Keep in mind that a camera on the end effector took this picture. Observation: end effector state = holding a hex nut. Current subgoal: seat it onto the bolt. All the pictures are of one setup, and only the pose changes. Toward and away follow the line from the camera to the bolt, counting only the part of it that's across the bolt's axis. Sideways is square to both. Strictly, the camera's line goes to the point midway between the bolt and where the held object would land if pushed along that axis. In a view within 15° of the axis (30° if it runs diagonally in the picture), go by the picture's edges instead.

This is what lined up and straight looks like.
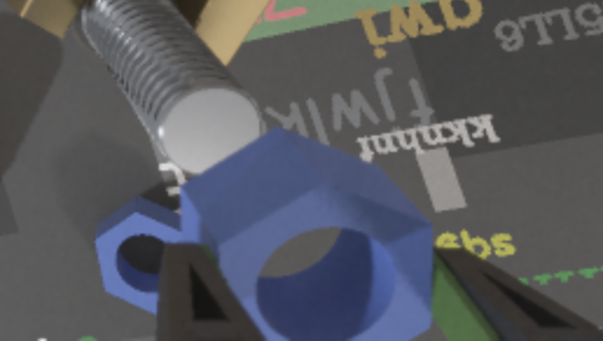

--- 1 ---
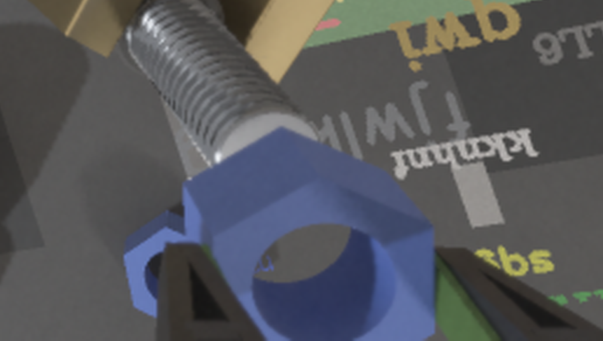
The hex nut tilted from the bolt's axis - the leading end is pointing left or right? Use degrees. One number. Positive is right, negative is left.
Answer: +2

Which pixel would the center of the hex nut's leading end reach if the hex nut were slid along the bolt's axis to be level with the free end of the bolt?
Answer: (233, 157)
